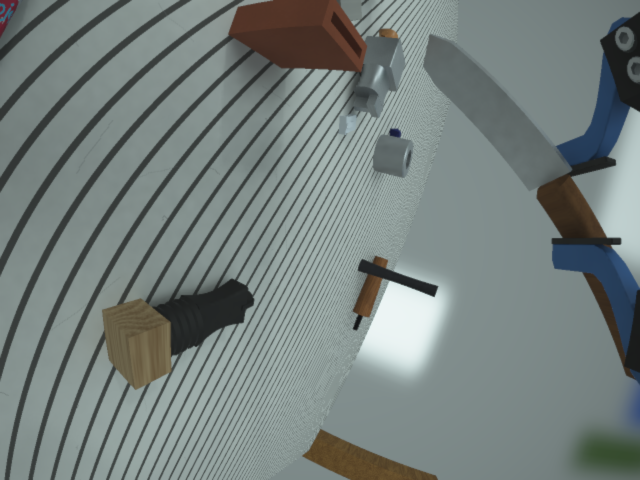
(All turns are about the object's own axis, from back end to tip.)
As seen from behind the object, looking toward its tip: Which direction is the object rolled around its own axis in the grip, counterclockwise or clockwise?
Clockwise

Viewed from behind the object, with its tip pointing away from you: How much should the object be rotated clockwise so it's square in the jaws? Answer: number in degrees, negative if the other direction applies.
-5.8

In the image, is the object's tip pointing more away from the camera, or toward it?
Away

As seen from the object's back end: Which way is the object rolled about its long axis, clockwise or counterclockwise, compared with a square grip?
Clockwise
